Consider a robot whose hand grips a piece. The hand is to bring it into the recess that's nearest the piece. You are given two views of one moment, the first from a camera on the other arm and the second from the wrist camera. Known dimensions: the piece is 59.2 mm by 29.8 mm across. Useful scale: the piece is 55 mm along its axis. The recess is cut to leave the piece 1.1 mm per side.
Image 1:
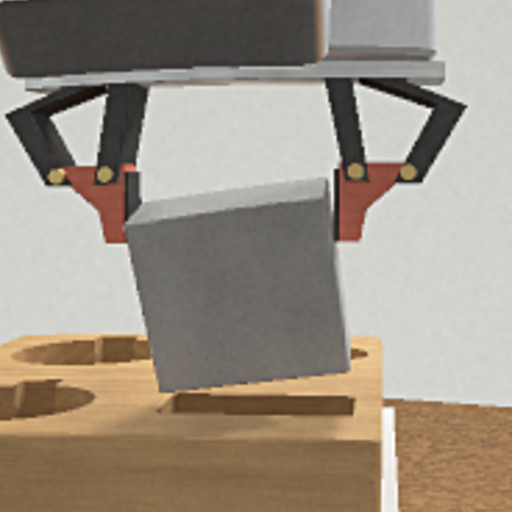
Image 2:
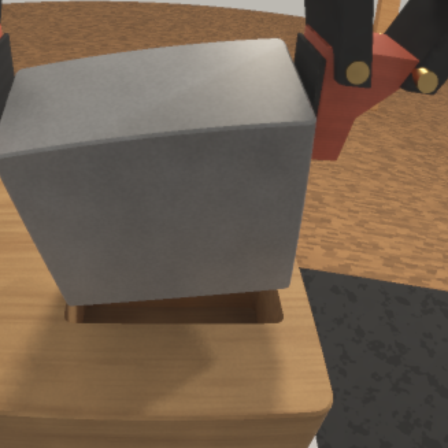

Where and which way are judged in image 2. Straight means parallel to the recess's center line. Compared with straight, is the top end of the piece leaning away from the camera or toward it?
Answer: Toward

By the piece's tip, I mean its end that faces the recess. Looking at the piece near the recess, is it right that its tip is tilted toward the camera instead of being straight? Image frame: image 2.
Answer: No

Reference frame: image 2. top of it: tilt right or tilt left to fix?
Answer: right

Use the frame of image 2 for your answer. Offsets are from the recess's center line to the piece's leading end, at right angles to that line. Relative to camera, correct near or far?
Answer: Far

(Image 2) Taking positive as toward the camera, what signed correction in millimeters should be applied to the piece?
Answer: -1 mm
